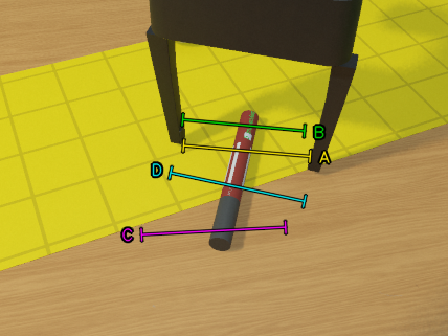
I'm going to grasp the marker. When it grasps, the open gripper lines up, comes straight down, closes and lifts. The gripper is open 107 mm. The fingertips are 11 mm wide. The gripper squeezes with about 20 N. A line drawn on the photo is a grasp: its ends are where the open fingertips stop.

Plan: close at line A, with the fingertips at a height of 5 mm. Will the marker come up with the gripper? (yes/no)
yes
